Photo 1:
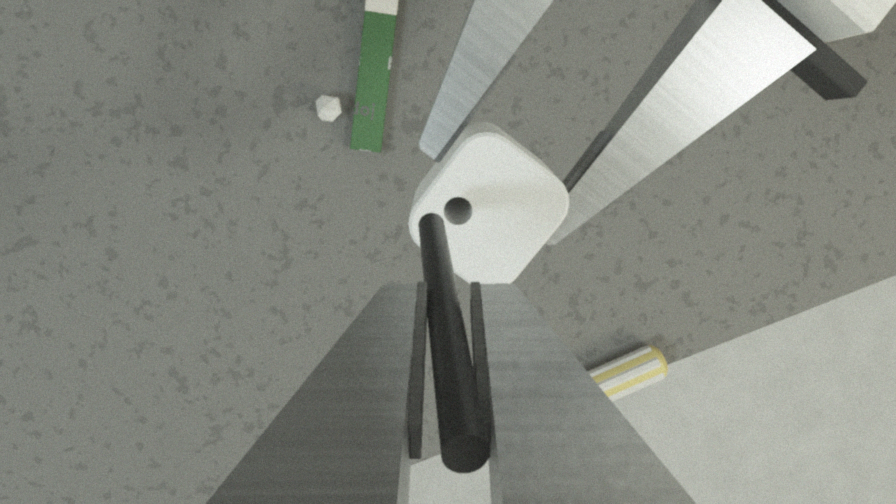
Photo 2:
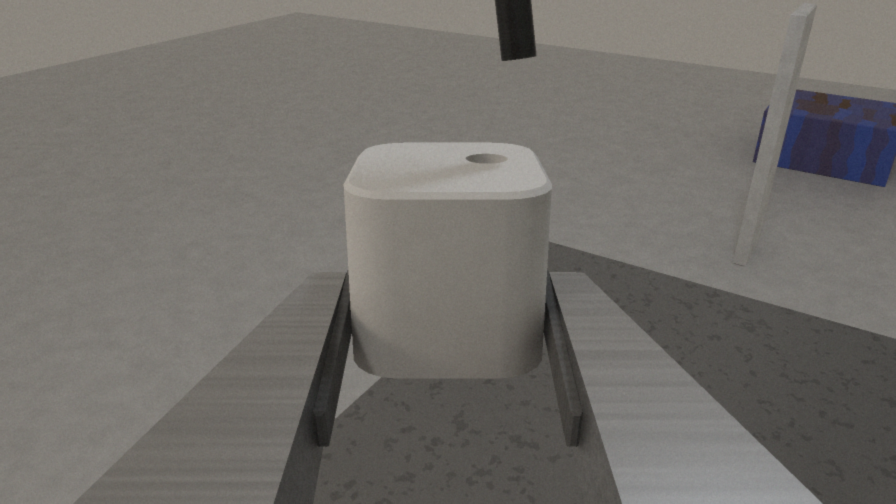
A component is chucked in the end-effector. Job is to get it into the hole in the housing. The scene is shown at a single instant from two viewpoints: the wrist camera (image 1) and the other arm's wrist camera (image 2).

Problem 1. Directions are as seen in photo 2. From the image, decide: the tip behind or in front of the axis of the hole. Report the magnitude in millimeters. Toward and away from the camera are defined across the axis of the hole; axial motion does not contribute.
3.7 mm behind
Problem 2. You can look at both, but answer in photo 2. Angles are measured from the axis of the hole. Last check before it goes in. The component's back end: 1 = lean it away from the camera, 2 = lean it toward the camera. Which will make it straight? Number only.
2
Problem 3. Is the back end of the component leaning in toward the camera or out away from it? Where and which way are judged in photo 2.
away
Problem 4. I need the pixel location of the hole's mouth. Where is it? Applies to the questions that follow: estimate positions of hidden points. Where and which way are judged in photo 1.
(458, 211)
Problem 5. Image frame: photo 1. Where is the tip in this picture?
(431, 224)
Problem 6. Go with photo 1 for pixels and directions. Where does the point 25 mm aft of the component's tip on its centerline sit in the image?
(438, 274)
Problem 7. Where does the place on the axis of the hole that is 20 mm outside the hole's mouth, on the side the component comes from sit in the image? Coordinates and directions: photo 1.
(459, 231)
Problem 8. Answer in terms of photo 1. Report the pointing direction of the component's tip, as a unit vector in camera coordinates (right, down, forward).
[-0.08, -0.39, 0.92]
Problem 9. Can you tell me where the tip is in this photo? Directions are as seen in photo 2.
(519, 58)
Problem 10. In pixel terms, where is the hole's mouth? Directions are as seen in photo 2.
(486, 158)
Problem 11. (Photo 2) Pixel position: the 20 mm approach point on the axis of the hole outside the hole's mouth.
(489, 32)
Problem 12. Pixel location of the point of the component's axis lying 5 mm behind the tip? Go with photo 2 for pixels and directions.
(515, 26)
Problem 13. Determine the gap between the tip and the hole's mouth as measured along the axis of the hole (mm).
15.7
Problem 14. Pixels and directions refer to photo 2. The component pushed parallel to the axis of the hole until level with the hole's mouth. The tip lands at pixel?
(515, 153)
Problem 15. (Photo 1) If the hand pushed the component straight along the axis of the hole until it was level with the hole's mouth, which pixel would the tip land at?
(432, 209)
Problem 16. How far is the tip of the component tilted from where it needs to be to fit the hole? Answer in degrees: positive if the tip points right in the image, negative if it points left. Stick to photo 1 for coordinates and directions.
-4°
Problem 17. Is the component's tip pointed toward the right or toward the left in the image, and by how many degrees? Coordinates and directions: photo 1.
Toward the left, 4°
